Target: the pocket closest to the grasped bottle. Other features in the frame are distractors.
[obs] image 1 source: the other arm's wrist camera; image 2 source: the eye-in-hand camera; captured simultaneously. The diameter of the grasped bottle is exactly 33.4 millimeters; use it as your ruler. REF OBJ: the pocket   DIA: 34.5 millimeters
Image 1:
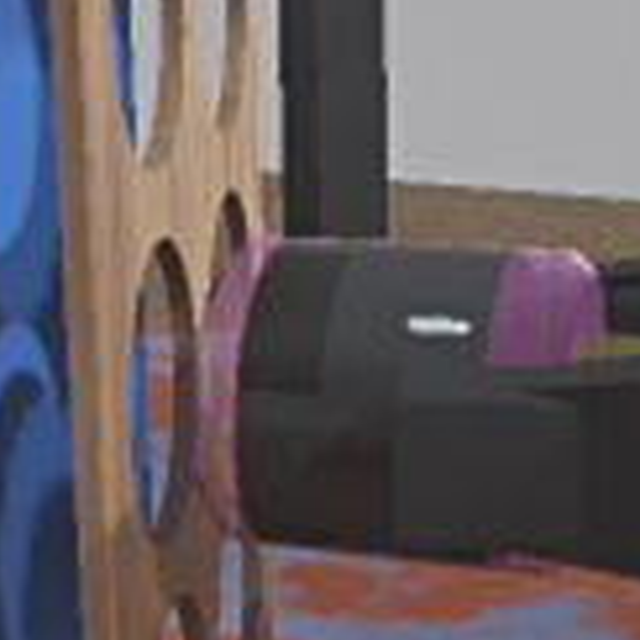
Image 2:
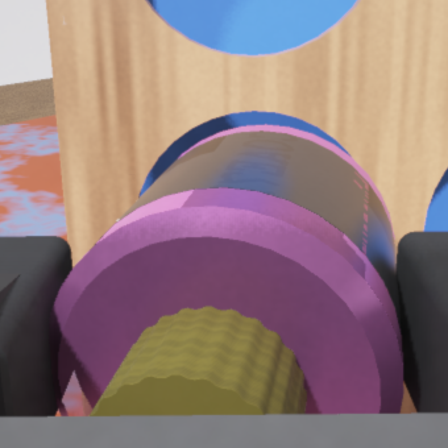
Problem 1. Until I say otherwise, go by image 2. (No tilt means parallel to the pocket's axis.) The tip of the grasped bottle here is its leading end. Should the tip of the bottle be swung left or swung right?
It should be swung left.

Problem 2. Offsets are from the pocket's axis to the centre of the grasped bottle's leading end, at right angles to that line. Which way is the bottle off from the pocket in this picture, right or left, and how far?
Right, 1.6 mm

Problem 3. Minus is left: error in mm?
1.6 mm

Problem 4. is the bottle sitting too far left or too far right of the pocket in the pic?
too far right
